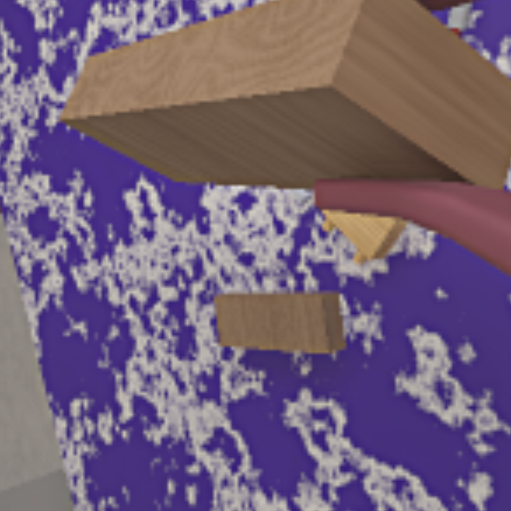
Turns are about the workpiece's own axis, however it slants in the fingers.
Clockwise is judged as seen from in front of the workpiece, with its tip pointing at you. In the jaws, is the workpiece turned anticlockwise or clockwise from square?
anticlockwise
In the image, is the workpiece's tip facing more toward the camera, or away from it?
away
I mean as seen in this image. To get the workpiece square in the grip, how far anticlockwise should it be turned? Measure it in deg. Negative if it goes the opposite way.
26
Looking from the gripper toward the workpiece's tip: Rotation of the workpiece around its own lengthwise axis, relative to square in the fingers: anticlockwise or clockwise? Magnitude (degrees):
clockwise, 26°
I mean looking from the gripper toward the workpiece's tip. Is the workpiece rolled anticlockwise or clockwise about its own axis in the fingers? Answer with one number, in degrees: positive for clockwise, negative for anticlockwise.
26
